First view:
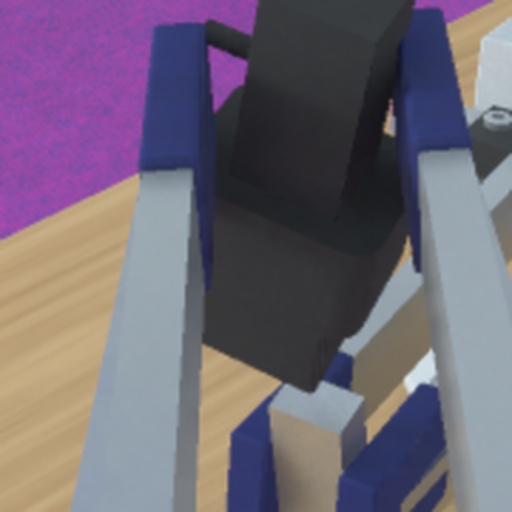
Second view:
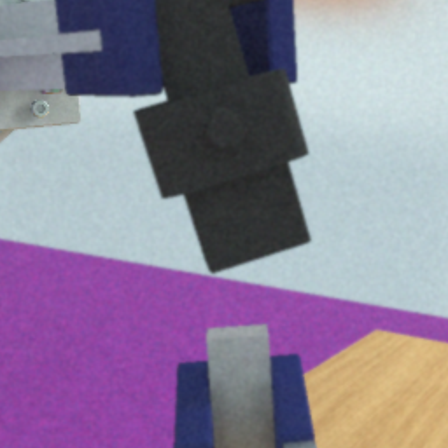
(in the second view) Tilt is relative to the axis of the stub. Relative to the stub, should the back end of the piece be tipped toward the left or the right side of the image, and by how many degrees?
Toward the right side, 13.2 degrees
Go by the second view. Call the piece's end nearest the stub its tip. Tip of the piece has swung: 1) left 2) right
2
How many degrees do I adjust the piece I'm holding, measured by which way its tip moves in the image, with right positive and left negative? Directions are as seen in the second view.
-13.2°
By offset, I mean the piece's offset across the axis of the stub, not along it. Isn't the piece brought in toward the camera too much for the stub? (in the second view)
No
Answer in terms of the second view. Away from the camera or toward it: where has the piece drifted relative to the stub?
Away from it
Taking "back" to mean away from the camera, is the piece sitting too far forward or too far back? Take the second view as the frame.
too far back
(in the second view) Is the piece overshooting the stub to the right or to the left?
right
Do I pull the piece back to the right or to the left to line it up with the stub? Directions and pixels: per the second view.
left
